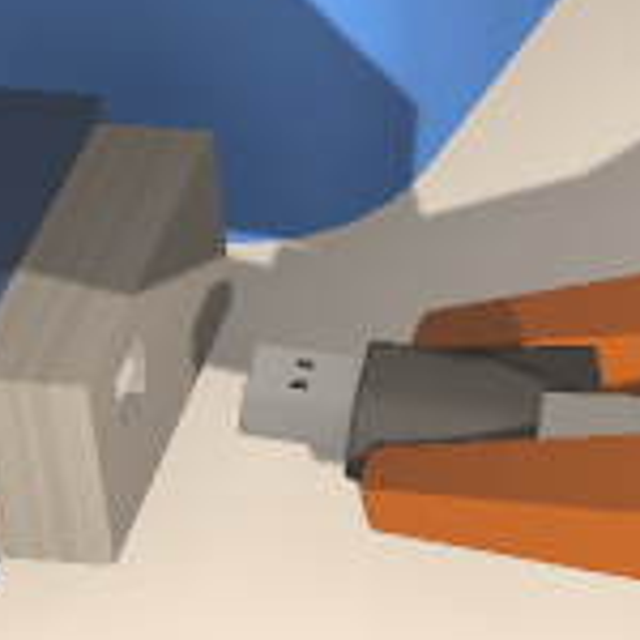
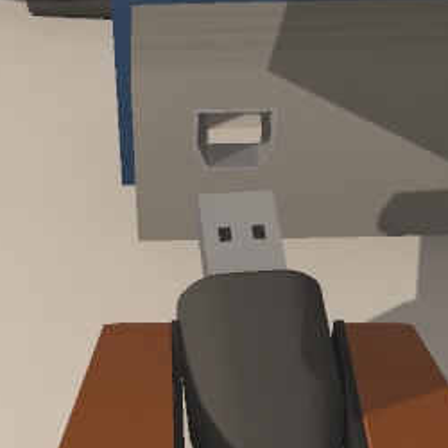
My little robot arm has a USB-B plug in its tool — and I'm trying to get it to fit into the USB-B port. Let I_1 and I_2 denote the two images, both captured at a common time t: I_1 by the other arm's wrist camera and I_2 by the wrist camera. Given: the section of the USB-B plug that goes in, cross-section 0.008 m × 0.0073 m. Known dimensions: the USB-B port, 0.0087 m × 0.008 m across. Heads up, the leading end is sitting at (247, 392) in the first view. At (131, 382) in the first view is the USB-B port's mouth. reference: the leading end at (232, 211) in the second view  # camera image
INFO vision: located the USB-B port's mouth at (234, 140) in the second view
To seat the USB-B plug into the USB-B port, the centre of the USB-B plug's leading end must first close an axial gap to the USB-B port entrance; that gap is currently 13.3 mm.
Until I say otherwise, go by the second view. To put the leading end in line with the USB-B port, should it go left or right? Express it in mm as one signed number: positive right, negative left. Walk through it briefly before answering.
Leading end at (232, 211), USB-B port at (234, 140)
Gap along the axis ≈ 13.3 mm
Pushed straight in, it lands at (226, 135)
Its miss has a component of 7.5 px left
Scale that way ≈ 8.56 px/mm
Offset = 7.5 / 8.56 = 0.9 mm
So: 0.9
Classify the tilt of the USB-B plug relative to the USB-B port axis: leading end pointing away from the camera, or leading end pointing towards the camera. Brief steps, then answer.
Leading end at (232, 211)
20 mm back along its center line: (257, 370)
If it were straight, that would be at (242, 351)
The difference has a component of 23.4 px away from the camera
At about 6.5 px/mm, that's 23.4 / 6.5 = 3.6 mm
Its tail end leans asin(3.6 / 20) = 10° that way, so its leading end points towards the camera
So: towards
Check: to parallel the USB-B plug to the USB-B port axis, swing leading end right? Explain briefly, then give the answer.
Leading end at (232, 211)
20 mm back along its center line: (257, 370)
If it were straight, that would be at (242, 351)
The difference has a component of 13.0 px right
At about 10.24 px/mm, that's 13.0 / 10.24 = 1.3 mm
Its tail end leans asin(1.3 / 20) = 4° that way, so its leading end points left
So: yes
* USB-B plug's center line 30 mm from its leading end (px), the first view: (520, 433)
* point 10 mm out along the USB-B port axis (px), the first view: (220, 389)
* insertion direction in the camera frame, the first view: [-1.00, -0.06, 0.07]
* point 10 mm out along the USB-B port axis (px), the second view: (239, 196)
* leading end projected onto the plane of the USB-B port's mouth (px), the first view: (128, 383)
